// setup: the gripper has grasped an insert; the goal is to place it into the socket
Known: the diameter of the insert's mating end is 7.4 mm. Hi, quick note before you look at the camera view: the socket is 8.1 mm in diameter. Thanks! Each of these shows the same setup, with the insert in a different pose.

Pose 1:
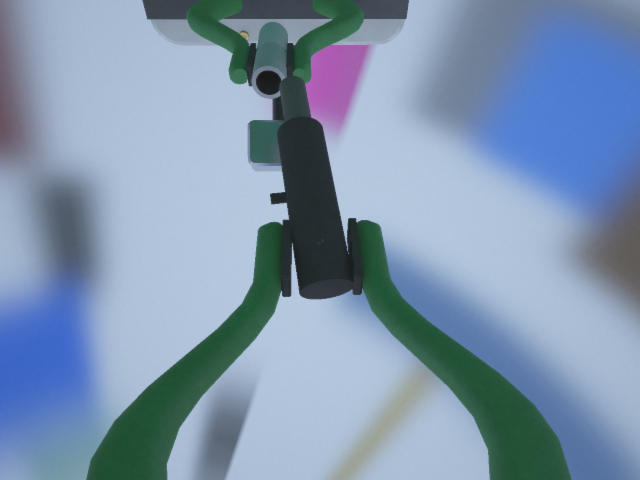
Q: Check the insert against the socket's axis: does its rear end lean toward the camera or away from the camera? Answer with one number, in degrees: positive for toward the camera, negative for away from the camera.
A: -17.3
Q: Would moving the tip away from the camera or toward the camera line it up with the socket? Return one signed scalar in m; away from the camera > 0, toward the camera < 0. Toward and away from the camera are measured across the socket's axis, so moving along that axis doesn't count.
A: +0.0060
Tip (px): [292, 85]
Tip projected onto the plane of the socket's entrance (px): [292, 66]
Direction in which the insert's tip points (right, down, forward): [-0.16, -0.89, 0.43]
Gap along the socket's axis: 0.0122 m

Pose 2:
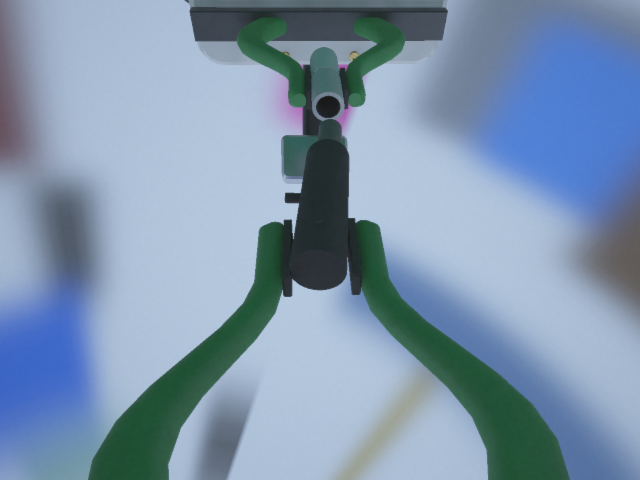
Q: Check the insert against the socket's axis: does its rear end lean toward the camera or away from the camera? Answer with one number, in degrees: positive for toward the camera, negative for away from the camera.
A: +3.1
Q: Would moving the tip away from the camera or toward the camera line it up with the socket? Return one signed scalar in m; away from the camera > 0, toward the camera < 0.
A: -0.0022
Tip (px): [330, 129]
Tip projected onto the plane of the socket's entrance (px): [328, 113]
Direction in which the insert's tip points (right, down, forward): [0.05, -0.67, 0.74]
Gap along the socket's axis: 0.0102 m

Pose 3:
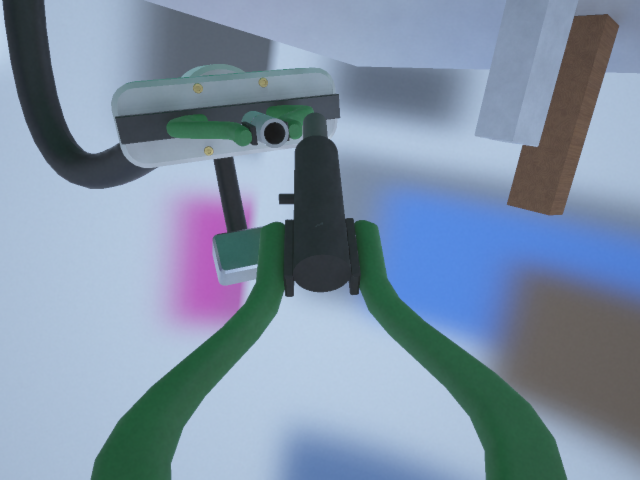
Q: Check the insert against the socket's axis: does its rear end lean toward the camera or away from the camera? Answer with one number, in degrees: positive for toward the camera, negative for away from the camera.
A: +7.2
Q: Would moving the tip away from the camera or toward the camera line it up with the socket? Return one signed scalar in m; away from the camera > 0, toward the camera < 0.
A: -0.0034
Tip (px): [314, 122]
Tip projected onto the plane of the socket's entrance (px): [290, 115]
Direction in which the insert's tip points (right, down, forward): [-0.05, -0.71, 0.70]
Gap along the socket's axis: 0.0270 m

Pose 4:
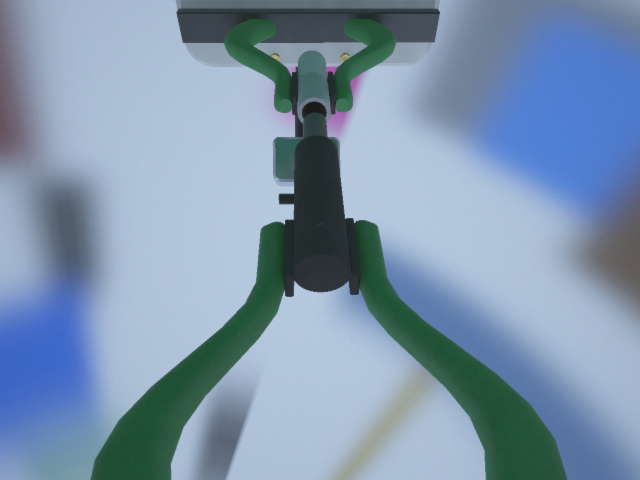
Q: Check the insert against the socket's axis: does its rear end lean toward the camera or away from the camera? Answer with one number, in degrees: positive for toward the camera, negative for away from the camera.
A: 0.0
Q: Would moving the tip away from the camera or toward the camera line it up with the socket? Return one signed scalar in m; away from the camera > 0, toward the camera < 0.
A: 0.0000
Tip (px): [314, 122]
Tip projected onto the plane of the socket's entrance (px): [314, 113]
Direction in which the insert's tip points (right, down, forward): [-0.05, -0.71, 0.70]
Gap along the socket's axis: 0.0059 m

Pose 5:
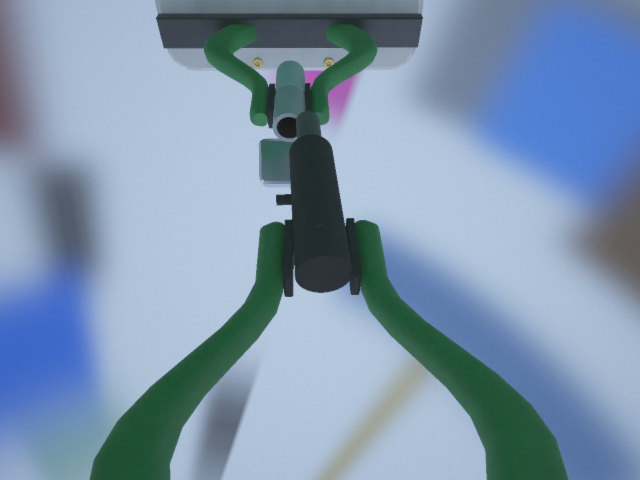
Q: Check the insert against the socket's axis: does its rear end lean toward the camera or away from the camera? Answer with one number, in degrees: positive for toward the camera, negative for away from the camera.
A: +1.0
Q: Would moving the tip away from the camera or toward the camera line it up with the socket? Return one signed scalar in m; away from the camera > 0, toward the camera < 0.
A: +0.0044
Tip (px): [307, 120]
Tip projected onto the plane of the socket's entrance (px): [307, 116]
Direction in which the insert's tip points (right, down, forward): [-0.09, -0.72, 0.69]
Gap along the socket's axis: 0.0028 m

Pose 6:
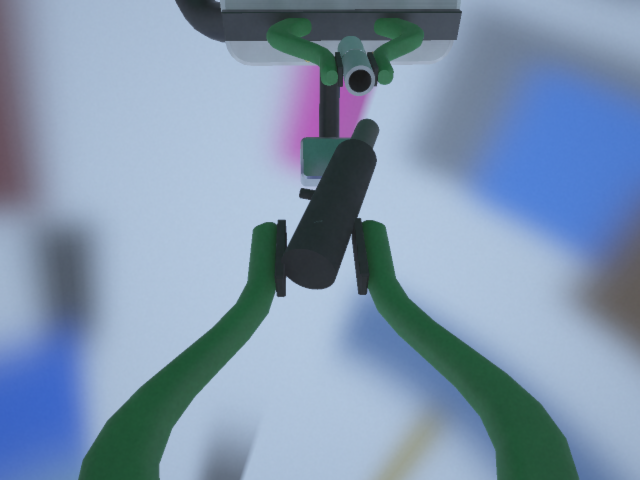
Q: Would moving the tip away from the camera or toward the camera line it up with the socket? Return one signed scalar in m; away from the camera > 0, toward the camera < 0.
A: -0.0054
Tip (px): [367, 128]
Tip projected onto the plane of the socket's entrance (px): [359, 96]
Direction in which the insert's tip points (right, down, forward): [0.27, -0.66, 0.70]
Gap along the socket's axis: 0.0261 m
